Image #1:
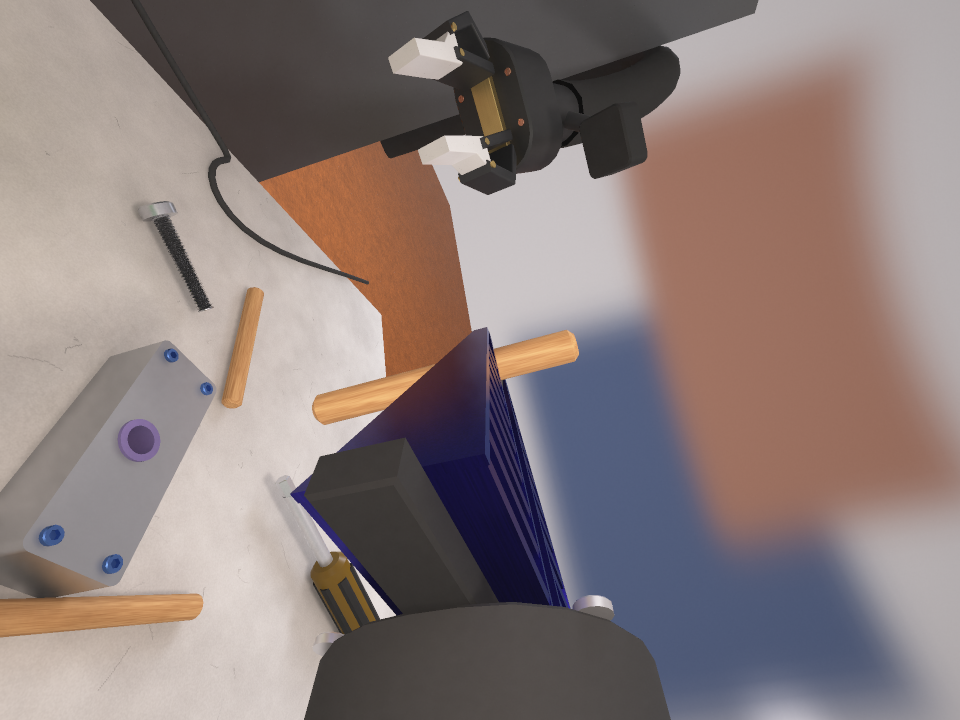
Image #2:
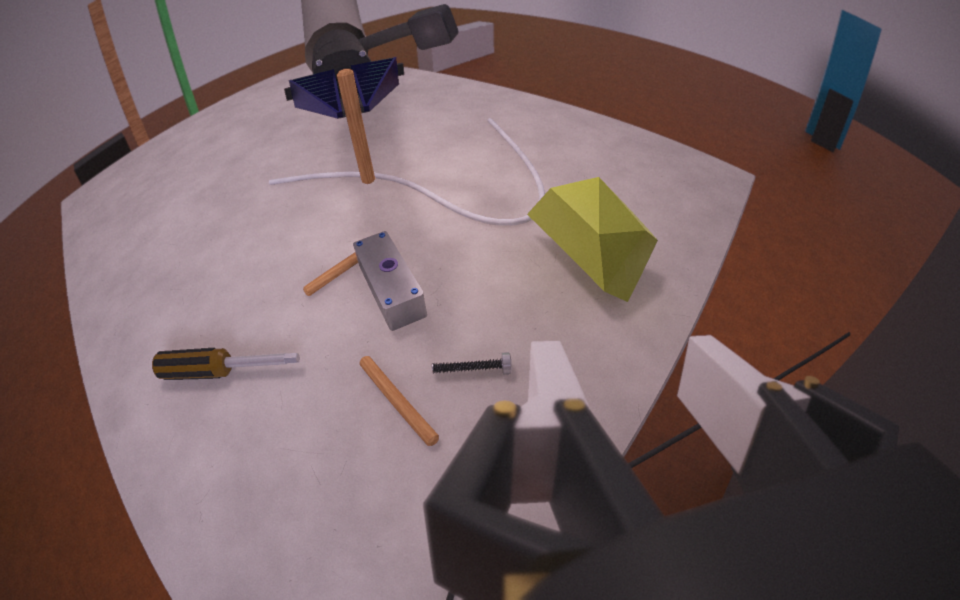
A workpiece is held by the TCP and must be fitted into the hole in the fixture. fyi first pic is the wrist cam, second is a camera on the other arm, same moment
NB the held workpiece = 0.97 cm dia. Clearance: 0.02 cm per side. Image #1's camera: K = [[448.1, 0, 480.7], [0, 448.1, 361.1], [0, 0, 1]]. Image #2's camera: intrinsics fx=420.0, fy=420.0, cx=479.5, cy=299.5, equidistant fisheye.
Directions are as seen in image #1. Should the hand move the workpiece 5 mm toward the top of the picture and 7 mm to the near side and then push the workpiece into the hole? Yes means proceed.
No. That move goes the wrong way. Tilt the workpiece's rear end 2.7° to the near side, pivoting on its tip. Move the workpiece 5 mm toward the top of the picture and 7 mm to the far side. Then push it straight in.
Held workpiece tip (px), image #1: [317, 410]
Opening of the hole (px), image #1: [141, 439]
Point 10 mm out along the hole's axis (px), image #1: [165, 433]
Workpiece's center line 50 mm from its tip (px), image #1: [470, 371]
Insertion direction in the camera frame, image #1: [-0.96, 0.24, 0.15]
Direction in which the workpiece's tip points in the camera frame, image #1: [-0.96, 0.25, 0.10]
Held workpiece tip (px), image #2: [368, 181]
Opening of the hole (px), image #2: [388, 264]
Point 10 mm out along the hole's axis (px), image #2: [386, 254]
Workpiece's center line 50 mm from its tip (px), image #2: [354, 117]
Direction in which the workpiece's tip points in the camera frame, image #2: [0.03, 0.63, 0.78]
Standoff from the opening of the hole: 71 mm
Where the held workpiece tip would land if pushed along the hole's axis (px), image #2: [386, 257]
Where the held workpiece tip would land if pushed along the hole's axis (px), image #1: [126, 458]

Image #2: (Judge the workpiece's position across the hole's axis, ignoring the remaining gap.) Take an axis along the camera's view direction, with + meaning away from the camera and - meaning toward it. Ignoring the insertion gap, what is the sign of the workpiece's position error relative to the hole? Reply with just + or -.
+

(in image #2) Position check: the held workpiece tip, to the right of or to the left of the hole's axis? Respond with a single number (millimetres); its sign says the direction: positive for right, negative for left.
0
